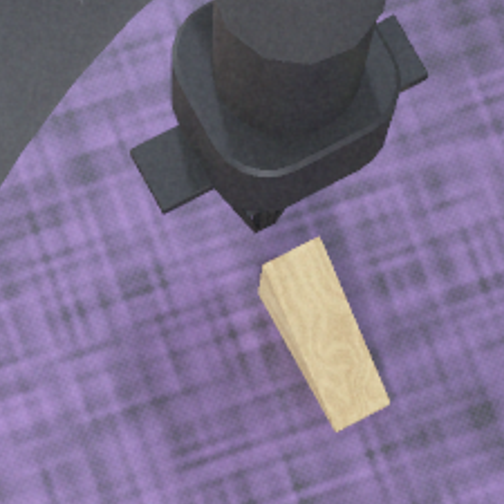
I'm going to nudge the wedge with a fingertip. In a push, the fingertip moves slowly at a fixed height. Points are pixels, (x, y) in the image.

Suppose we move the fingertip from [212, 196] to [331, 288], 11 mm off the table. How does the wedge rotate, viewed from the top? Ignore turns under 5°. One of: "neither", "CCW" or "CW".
CW
